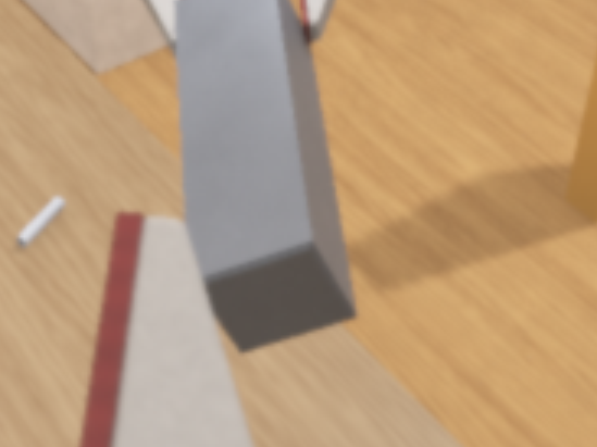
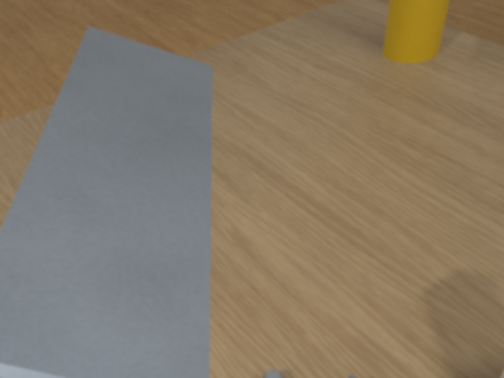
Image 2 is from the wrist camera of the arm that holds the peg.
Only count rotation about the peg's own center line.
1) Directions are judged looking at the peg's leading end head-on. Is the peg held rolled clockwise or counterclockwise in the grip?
Counterclockwise
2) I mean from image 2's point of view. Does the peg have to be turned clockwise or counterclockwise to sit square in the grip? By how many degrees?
15° counterclockwise
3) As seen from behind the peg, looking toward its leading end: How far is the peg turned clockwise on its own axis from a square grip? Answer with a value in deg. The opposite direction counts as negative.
15
